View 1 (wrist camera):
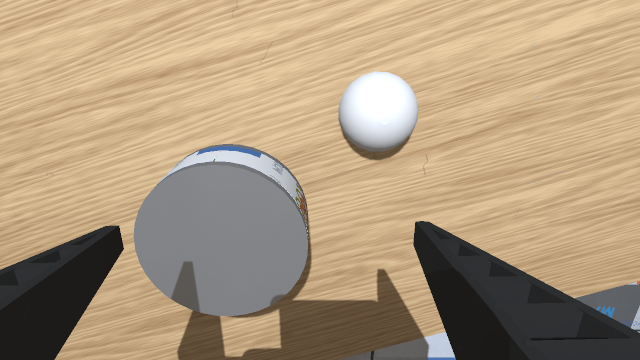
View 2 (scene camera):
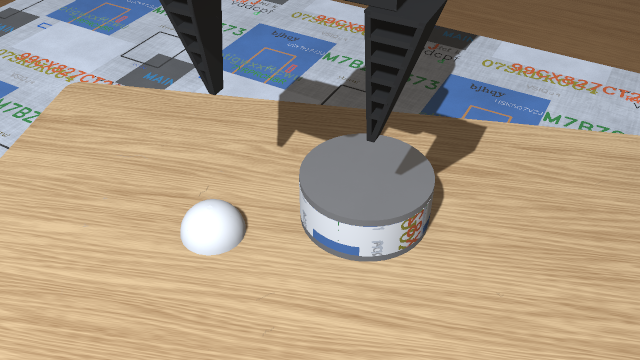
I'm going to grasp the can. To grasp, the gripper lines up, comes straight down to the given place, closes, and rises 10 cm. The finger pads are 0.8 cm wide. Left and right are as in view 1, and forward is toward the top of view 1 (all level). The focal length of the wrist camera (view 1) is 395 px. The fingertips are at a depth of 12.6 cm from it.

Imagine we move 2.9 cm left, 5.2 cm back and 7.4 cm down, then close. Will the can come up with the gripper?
Yes.

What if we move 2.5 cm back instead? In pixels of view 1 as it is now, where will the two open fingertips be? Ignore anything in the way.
(134, 301) and (408, 296)
